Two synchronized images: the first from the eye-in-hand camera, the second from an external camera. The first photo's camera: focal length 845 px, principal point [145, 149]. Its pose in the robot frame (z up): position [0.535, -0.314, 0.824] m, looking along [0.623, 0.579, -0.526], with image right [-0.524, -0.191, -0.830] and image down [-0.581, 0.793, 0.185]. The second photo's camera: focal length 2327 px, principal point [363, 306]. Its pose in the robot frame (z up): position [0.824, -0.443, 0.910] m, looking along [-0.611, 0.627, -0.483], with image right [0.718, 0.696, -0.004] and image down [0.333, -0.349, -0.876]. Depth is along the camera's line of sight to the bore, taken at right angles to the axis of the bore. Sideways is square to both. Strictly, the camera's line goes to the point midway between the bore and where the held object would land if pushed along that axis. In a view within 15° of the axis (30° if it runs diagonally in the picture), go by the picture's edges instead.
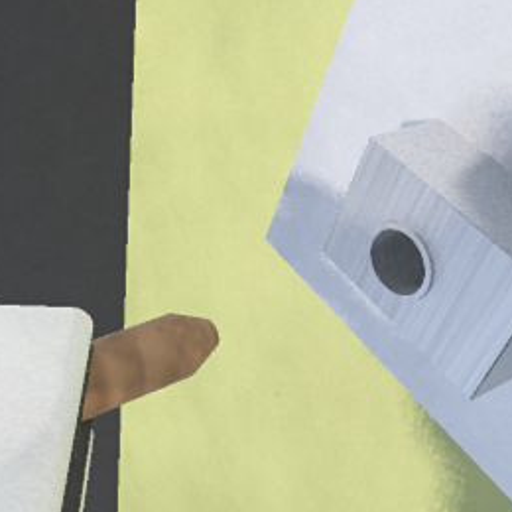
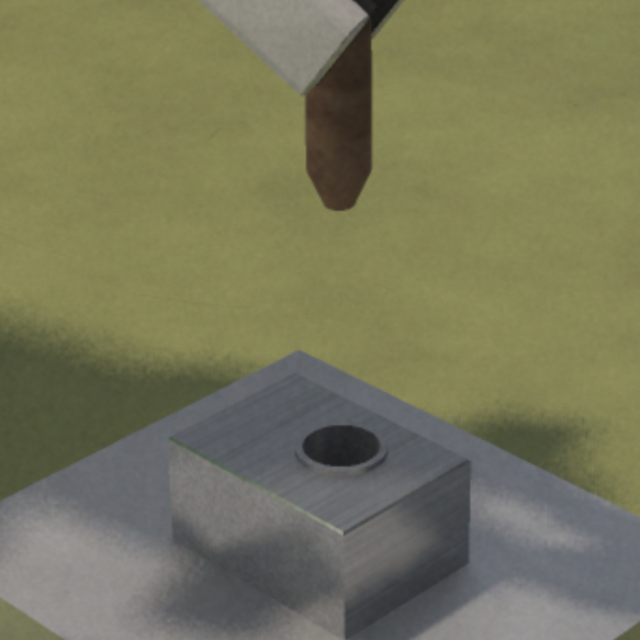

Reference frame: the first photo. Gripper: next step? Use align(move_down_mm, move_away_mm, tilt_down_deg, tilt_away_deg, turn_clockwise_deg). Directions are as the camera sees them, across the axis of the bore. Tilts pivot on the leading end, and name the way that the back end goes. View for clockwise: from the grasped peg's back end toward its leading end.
align(0.0, -0.1, 0, 0, 0)
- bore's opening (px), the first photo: [396, 262]
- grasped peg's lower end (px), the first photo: [209, 333]
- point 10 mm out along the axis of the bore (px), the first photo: [359, 276]
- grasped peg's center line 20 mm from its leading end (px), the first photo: [101, 374]
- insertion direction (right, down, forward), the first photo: [0.83, -0.18, 0.53]
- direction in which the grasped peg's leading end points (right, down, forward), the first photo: [0.83, -0.19, 0.53]
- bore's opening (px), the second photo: [341, 445]
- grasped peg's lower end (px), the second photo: [339, 204]
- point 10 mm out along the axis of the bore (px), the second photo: [340, 393]
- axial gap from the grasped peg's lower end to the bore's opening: 44.0 mm
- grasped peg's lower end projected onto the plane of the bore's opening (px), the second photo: [341, 445]
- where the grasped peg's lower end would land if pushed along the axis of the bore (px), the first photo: [396, 262]
